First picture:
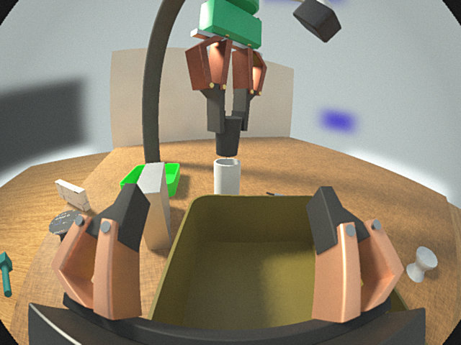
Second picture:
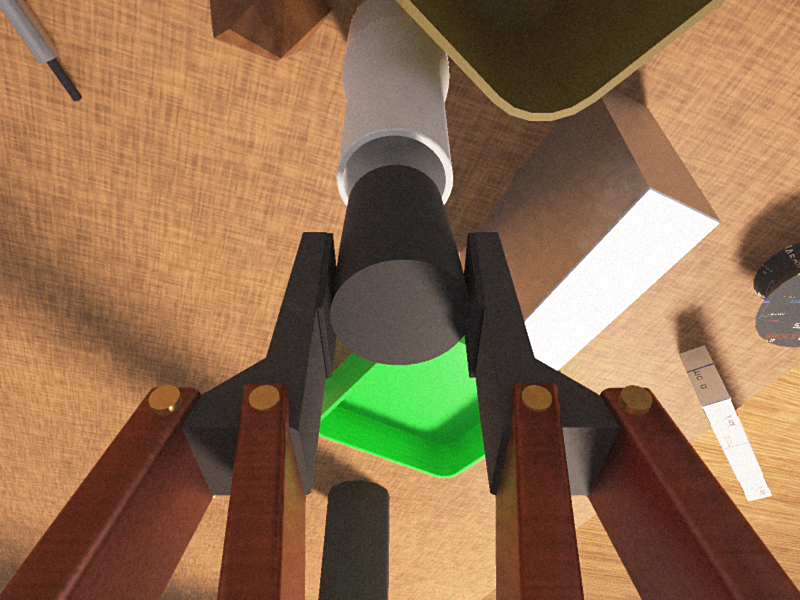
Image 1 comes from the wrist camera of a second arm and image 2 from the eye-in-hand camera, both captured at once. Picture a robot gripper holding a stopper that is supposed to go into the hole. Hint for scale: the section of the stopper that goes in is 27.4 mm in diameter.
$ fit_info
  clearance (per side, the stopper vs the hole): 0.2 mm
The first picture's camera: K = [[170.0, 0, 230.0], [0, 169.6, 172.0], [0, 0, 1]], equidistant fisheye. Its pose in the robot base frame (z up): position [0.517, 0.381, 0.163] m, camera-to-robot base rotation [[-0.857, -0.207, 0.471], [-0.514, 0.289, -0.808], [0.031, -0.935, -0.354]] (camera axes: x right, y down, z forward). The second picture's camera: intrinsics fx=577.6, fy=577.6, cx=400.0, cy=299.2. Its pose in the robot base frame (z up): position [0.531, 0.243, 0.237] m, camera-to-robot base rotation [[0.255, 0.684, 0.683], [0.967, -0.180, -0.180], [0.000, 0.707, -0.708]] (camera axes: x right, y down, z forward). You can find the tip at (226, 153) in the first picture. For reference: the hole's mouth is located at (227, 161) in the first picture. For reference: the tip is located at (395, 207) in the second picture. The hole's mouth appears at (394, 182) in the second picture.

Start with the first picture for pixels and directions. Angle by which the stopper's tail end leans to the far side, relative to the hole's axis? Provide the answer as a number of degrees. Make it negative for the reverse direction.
-5
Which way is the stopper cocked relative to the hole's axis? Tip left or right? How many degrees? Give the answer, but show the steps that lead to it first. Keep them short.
Tip at (226, 153)
30 mm back along its center line: (228, 128)
If it were straight, that would be at (227, 127)
The difference has a component of 0.7 px right
At about 0.9 px/mm, that's 0.7 / 0.9 = 0.8 mm
Its tail end leans asin(0.8 / 30) = 2° that way, so its tip points left
=> Left, 2°
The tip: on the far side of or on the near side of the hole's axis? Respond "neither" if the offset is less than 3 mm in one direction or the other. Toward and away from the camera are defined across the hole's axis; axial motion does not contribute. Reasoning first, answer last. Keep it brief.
The first picture: tip at (226, 153), hole at (227, 161)
The second picture: tip at (395, 207), hole at (394, 182)
Let g be the gap along the axis, d the offset away from the first picture's camera, and s the offset to the right in the first picture
s ≈ -1.3 mm
In the first picture it looks 9.3 mm out along the axis: 0.96 g + 0.29 d = 9.3
In the second picture it looks 0.2 mm across the axis (right is positive): -0.68 d - 0.74 s = 0.2
Solving: g = 9.3 mm, d = 1.1 mm
=> neither
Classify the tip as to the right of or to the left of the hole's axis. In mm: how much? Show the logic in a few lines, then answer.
Tip at (226, 153), hole at (227, 161)
Gap along the axis ≈ 9.4 mm
Pushed straight in, it lands at (226, 161)
Its miss has a component of 1.1 px left
Scale that way ≈ 0.86 px/mm
Offset = 1.1 / 0.86 = 1.3 mm
=> Left, 1.3 mm
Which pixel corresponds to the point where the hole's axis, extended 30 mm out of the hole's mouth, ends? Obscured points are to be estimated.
(228, 136)
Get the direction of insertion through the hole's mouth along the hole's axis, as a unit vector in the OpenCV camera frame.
[-0.03, 0.93, 0.35]
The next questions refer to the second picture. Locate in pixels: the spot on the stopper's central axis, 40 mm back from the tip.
(401, 309)
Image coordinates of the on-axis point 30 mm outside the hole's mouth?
(393, 254)
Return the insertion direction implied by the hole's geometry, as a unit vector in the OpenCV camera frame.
[0.00, -0.71, 0.71]
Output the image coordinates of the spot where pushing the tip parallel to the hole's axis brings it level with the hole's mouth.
(395, 187)
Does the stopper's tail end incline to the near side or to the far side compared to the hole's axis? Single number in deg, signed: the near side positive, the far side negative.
5
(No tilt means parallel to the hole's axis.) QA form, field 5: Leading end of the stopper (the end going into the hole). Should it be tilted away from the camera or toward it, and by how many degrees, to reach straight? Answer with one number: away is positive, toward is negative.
-5°
